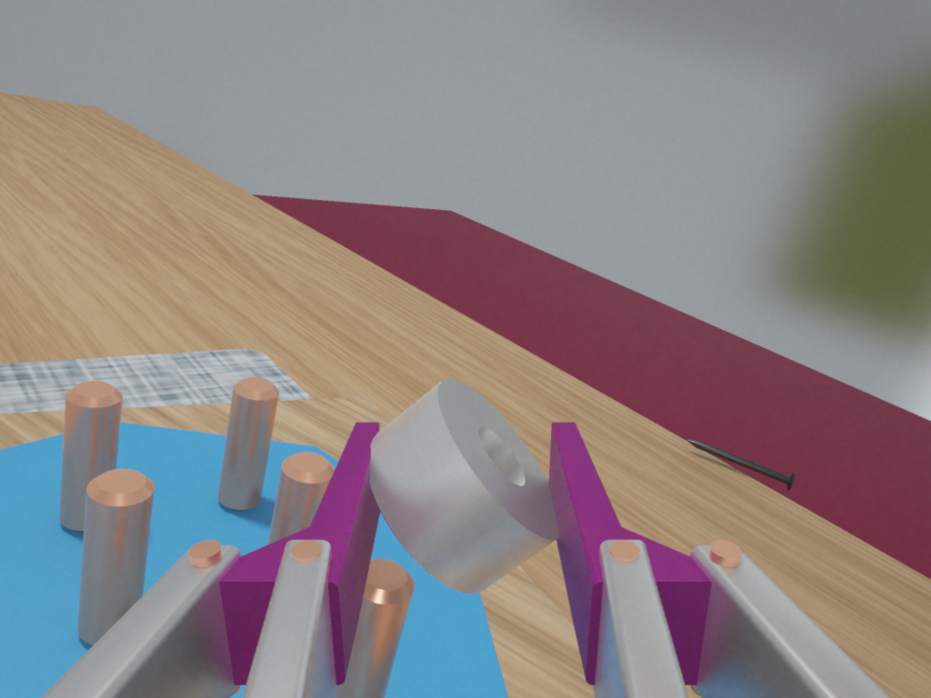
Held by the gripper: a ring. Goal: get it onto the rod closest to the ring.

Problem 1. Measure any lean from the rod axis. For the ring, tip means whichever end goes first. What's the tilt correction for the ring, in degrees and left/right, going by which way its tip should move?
35° right

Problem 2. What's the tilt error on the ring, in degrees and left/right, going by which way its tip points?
35° left

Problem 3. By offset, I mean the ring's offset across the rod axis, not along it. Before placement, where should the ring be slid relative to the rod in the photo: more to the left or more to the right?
It should be slid more to the left.
